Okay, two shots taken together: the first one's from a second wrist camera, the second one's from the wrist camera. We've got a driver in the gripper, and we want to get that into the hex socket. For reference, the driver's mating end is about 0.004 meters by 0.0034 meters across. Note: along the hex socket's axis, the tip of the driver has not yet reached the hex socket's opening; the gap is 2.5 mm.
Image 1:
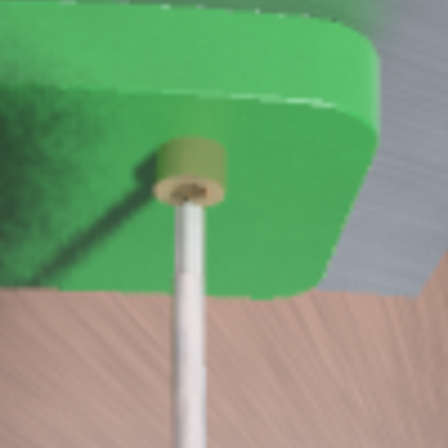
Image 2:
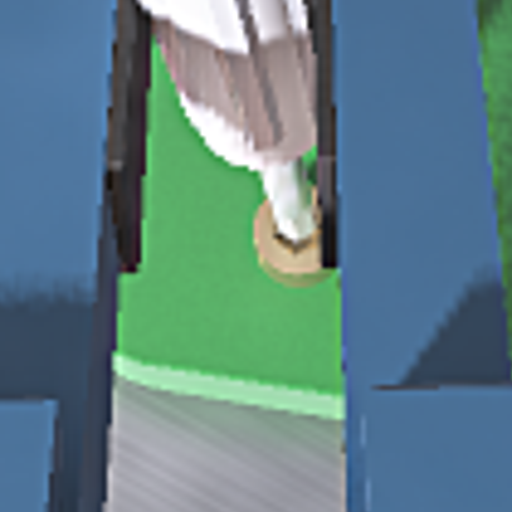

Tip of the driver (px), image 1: x=188, y=209
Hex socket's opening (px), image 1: x=189, y=192
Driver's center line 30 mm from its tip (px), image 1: x=189, y=431
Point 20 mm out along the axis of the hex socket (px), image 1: x=181, y=335
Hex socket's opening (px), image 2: x=298, y=229
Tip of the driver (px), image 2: x=297, y=222
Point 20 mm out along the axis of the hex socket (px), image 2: x=293, y=173
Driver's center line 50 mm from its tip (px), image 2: x=251, y=63
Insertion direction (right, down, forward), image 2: [-0.01, 0.38, 0.93]
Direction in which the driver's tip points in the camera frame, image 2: [0.04, 0.36, 0.93]
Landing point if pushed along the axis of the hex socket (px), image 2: x=298, y=228
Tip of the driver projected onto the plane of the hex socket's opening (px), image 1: x=189, y=192

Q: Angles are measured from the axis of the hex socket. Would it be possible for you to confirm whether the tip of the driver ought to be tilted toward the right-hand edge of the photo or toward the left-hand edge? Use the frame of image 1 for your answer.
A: It ought to be tilted toward the right-hand edge.

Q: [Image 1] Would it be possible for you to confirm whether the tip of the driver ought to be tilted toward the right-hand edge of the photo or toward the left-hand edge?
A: It ought to be tilted toward the right-hand edge.

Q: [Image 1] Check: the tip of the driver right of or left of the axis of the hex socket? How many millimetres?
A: 0.0 mm

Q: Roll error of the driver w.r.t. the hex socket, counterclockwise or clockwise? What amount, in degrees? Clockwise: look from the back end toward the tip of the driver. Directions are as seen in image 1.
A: Hard to tell from this view: probably between 6° counterclockwise and 36° counterclockwise. I'd look again from closer, or from another side.
